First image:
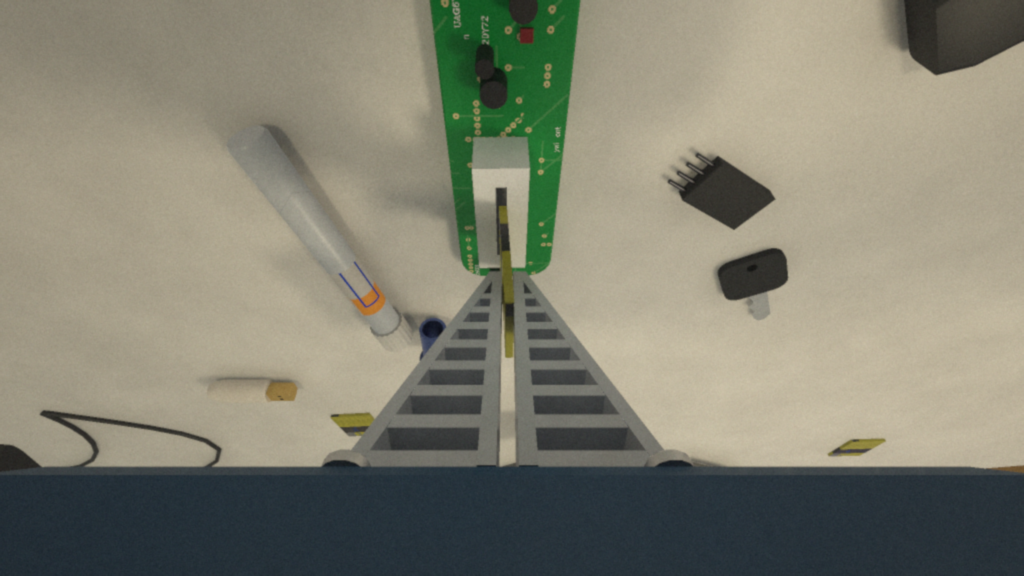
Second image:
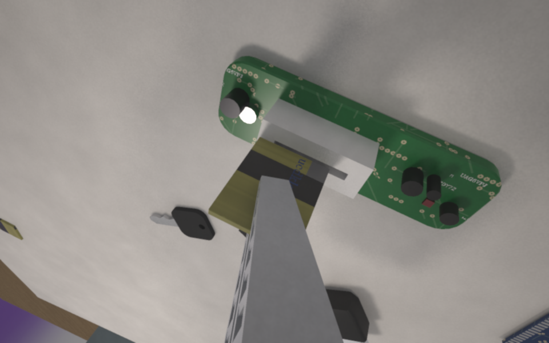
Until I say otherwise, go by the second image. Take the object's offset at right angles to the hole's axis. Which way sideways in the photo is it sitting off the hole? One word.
left
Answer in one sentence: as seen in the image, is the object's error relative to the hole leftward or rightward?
Its error is leftward.
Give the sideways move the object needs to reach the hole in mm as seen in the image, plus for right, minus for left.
+5.2 mm
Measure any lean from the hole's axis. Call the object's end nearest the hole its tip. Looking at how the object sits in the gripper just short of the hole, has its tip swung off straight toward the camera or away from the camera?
Its tip has swung 2° toward the camera.
